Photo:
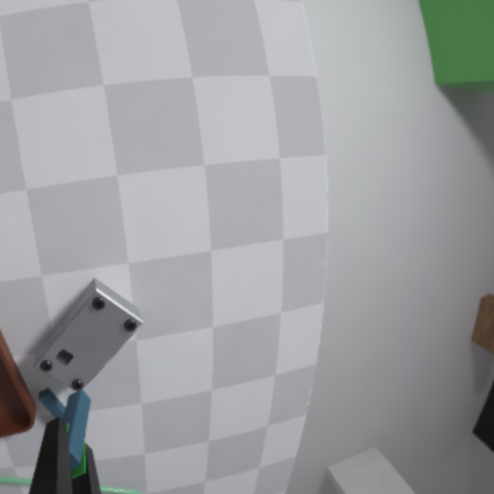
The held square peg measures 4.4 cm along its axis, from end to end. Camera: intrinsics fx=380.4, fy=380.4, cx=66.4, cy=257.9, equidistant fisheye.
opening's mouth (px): (64, 357)
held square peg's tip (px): (79, 398)
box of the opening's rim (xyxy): [53, 348, 74, 366]
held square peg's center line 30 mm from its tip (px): (70, 439)
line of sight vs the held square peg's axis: 33 deg
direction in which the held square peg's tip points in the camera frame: [0.14, -0.19, 0.97]
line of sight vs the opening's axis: 31 deg
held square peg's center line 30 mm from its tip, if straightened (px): (80, 444)
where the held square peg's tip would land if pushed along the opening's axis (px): (78, 352)
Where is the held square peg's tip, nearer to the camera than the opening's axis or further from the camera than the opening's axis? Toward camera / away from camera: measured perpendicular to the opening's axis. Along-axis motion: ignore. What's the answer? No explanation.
nearer
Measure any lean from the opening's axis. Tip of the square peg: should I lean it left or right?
Left.
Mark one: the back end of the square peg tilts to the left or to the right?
left
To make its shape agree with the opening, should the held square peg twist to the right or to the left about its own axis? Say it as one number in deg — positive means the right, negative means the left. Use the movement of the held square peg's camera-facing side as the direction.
-18
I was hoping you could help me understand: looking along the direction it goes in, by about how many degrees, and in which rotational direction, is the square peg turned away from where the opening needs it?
18° clockwise
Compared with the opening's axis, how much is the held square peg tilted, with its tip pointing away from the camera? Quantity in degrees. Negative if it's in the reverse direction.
5
